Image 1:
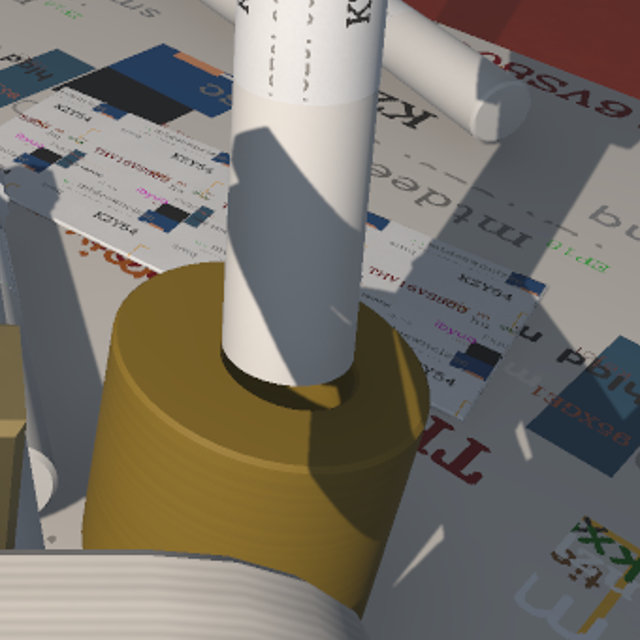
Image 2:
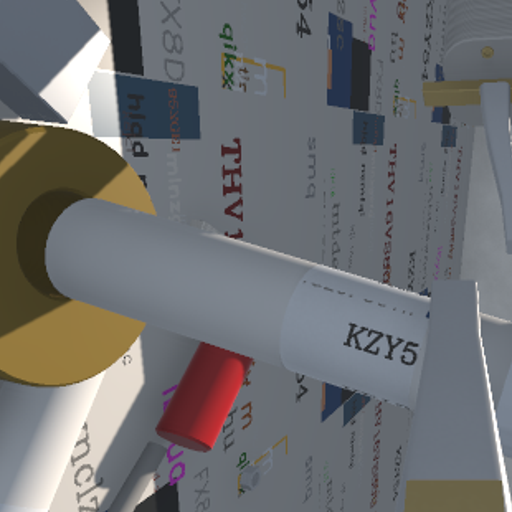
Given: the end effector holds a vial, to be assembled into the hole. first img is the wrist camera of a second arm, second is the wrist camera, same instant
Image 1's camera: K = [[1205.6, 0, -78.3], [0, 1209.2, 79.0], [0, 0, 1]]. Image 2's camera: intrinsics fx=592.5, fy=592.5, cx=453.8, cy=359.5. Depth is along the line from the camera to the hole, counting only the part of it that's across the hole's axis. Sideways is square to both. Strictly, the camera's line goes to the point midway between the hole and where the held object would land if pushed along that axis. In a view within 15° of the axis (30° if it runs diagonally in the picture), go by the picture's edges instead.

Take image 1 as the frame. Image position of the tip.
(286, 350)
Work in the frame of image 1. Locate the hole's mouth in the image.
(289, 362)
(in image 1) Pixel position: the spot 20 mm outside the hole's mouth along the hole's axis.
(308, 285)
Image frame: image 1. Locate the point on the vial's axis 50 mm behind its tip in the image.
(301, 132)
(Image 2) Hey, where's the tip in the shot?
(86, 248)
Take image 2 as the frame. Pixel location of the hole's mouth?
(69, 245)
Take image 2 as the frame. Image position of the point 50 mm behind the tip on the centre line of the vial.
(263, 304)
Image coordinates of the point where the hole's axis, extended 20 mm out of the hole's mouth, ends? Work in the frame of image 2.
(136, 257)
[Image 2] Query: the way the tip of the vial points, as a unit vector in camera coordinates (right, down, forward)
[-0.95, -0.30, 0.14]
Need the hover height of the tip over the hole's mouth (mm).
3.7 mm
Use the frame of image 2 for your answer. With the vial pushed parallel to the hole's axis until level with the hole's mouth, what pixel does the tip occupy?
(74, 246)
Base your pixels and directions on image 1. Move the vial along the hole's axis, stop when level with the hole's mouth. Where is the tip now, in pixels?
(283, 364)
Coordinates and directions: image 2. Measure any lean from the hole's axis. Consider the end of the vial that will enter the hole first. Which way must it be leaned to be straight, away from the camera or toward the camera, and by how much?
Away from the camera, 3.7°
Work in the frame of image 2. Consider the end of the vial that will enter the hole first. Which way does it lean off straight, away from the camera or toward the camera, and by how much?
Toward the camera, 3.7°
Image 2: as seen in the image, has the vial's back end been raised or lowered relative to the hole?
it's been lowered.
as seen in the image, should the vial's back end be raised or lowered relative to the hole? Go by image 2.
it should be raised.
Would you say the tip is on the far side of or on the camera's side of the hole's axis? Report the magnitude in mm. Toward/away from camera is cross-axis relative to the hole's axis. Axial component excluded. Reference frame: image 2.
far side, 1.5 mm
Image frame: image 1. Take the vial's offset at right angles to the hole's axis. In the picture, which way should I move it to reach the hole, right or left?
right
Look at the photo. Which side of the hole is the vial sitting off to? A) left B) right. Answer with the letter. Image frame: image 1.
A
